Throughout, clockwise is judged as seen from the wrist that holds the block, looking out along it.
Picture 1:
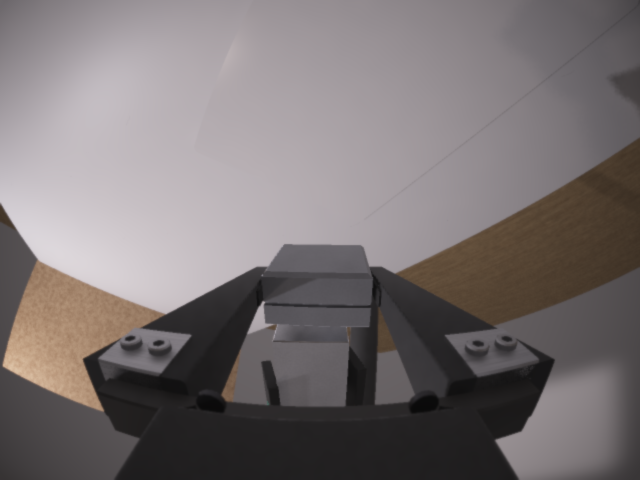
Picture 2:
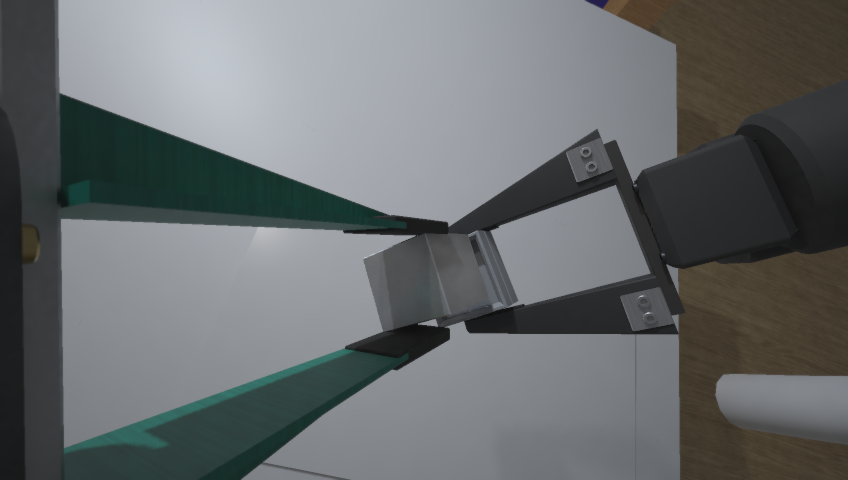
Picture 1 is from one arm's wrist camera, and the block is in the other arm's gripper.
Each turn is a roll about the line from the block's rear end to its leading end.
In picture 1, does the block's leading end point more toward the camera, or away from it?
Toward

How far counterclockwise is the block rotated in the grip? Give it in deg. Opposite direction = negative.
18

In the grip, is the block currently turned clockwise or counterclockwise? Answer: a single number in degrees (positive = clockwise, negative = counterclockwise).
-18
